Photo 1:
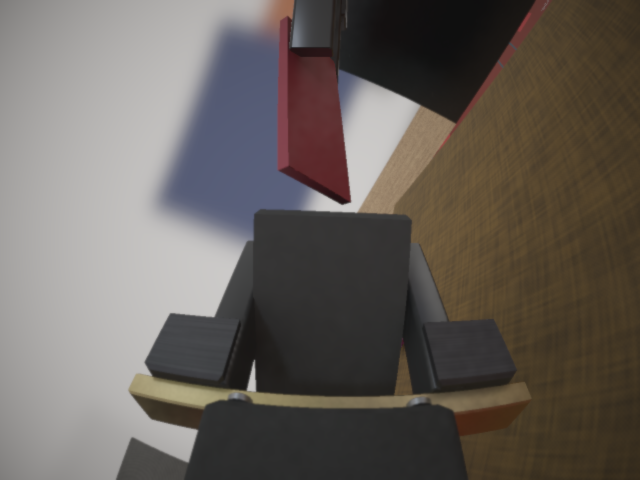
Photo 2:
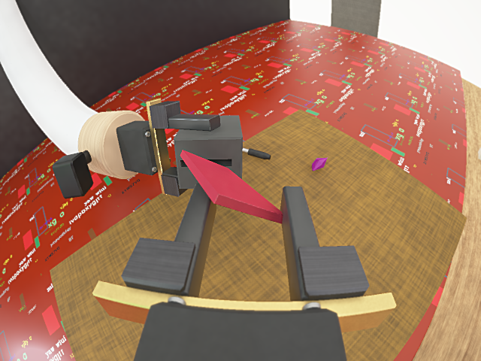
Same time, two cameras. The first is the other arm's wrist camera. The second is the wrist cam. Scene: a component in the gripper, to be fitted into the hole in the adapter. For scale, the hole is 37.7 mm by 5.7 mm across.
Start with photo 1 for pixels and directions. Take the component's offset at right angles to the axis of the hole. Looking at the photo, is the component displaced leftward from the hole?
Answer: Yes
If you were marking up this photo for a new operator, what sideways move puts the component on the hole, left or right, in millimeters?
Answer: Right, 4.3 mm
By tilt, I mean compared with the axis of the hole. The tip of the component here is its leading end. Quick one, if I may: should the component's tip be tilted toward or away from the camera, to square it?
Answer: Away
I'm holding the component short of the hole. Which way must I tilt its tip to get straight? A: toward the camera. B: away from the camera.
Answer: B
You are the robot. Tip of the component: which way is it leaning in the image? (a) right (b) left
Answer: a
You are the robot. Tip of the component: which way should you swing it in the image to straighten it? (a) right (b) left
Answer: b
